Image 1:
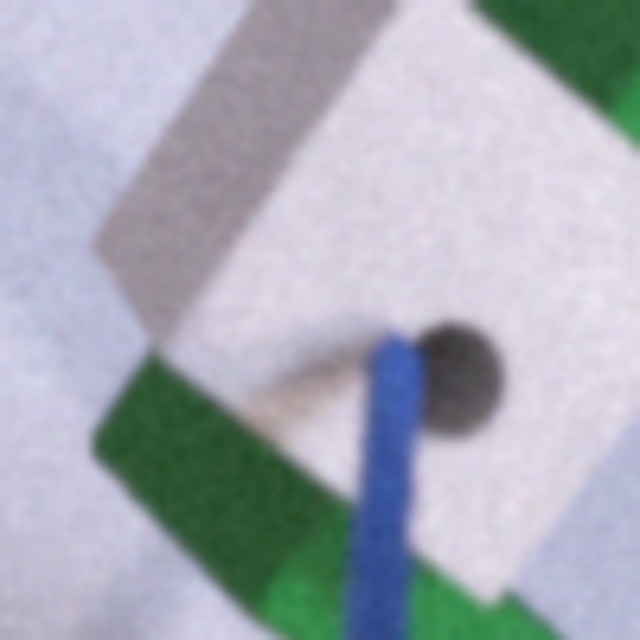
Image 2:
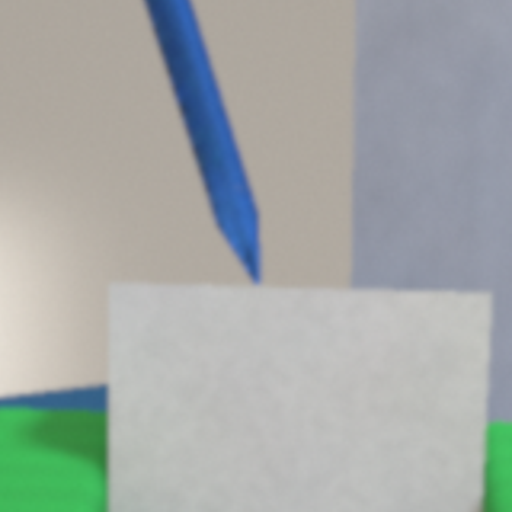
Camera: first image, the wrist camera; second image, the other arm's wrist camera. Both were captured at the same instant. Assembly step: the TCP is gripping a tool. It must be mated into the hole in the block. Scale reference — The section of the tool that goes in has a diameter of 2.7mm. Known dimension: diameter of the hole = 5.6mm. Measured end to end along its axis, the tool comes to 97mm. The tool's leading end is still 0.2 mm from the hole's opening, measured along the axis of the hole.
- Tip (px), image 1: [396, 331]
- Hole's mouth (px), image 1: [449, 382]
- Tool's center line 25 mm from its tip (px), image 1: [379, 583]
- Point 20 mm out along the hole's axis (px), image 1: [529, 451]
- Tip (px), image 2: [258, 284]
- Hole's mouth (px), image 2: [249, 287]
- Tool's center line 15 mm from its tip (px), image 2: [178, 33]
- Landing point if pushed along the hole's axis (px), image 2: [258, 287]
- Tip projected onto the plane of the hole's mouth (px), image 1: [395, 330]
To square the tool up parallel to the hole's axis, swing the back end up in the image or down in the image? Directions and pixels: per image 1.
Up
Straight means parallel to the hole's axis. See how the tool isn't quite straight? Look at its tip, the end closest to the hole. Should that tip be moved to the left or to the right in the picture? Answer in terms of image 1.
Left
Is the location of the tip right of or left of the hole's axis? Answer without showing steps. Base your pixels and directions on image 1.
Left
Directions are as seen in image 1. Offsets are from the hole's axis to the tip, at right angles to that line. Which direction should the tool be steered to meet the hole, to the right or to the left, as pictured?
It should be steered to the right.
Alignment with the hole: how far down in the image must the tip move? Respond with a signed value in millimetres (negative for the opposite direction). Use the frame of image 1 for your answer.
2
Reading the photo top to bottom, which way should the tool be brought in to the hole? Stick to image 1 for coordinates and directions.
Toward the bottom
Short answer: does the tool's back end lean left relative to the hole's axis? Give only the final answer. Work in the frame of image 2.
Yes
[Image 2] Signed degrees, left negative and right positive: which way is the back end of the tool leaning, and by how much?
-19°
